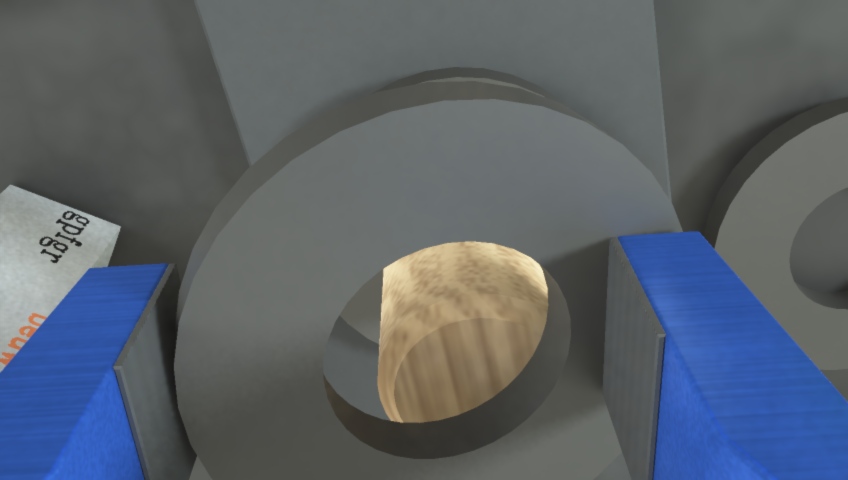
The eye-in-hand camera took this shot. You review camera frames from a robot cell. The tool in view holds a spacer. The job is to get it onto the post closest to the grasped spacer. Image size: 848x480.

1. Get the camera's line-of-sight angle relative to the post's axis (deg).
37°
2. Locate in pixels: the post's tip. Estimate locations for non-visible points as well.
(480, 391)
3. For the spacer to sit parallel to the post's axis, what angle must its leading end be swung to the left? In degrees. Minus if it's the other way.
-14
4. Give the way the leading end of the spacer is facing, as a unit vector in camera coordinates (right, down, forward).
[-0.25, -0.43, 0.87]
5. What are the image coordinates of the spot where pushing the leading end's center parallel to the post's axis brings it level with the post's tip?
(433, 294)
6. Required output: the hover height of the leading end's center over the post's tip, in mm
6.1 mm
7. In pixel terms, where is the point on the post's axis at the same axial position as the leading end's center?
(484, 425)
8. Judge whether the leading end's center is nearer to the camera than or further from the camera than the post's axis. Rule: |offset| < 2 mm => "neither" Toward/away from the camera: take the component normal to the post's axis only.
Nearer
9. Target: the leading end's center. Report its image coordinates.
(435, 324)
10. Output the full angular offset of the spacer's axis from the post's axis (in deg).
14°
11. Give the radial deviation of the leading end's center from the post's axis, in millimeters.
14.3 mm
